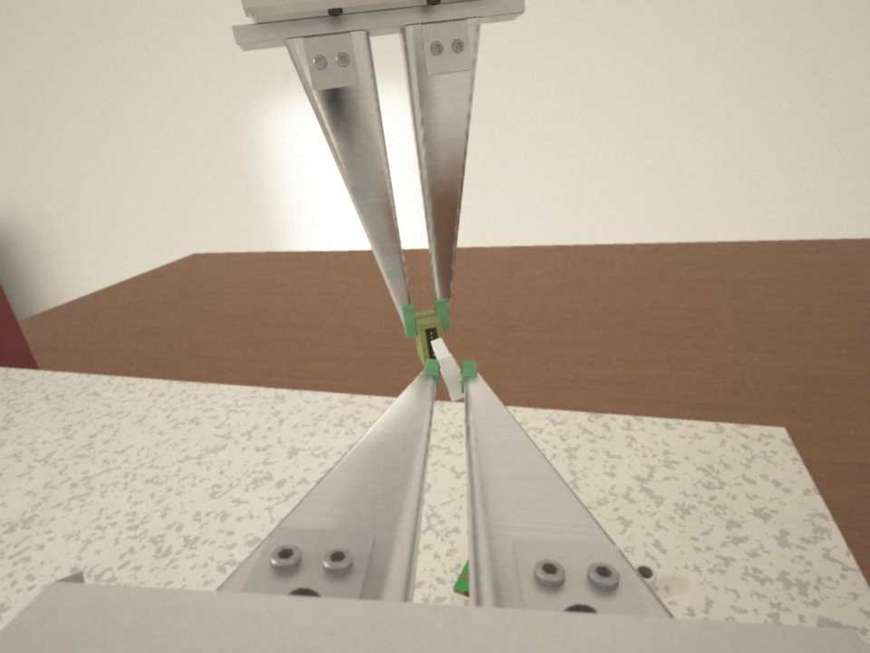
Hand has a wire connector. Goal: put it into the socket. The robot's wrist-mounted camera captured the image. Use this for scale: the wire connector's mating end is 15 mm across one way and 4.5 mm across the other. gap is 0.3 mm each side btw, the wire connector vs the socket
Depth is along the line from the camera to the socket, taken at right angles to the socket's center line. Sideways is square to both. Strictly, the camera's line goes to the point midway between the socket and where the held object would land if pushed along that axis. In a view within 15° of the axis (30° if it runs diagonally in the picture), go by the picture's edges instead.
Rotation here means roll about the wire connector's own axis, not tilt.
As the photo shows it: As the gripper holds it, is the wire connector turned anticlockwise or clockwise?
Anticlockwise
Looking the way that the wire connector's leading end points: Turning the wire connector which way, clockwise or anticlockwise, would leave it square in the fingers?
Clockwise
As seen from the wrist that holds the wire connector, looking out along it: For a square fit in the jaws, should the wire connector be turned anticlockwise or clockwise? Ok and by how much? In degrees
Clockwise, 19°
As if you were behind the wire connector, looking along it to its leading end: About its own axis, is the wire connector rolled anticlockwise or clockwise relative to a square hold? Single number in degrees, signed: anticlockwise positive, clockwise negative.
19
